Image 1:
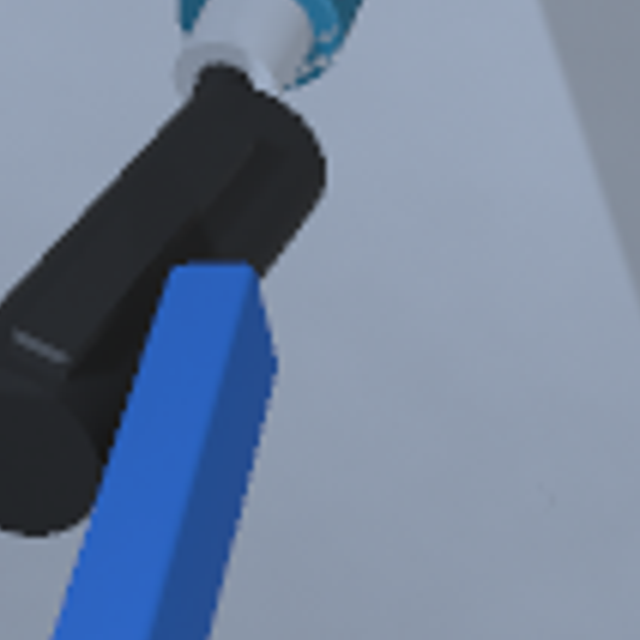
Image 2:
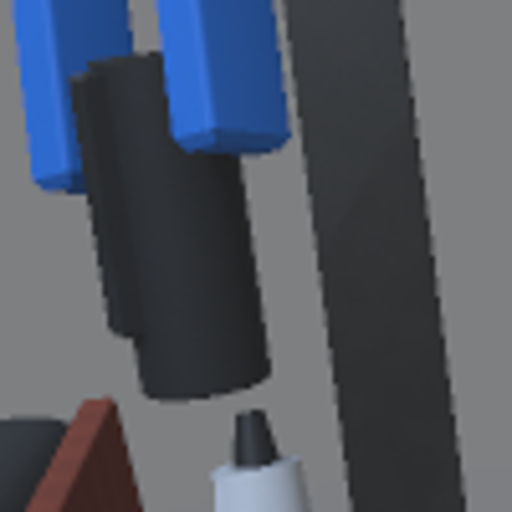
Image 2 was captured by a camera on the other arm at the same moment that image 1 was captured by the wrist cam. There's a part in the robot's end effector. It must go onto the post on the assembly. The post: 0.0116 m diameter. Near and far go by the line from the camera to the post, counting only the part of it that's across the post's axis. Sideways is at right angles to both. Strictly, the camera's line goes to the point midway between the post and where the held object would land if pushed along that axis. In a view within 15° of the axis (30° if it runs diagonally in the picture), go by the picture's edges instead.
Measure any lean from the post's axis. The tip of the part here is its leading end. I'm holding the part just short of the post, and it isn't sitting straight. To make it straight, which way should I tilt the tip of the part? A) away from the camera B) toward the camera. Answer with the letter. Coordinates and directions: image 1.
B
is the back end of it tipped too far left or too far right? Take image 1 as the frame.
left
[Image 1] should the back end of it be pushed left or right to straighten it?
right
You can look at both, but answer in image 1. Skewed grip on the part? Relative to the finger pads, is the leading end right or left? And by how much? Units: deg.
Right, 11.6°
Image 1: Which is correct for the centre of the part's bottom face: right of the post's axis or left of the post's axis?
Right
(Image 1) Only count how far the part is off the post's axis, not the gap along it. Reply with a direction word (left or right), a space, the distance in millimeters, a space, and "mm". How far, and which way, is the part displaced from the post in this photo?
right 5 mm
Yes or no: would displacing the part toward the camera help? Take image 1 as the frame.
No
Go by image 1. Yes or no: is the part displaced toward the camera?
Yes
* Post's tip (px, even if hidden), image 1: [201, 127]
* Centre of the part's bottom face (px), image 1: [249, 156]
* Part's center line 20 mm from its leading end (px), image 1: [142, 285]
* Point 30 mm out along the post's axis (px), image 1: [71, 362]
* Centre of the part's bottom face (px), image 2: [207, 383]
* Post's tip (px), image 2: [250, 412]
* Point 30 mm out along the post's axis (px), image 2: [216, 168]
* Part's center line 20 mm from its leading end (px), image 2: [183, 224]
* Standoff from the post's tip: 4 mm
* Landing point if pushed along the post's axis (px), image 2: [211, 414]
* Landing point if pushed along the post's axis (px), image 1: [263, 129]
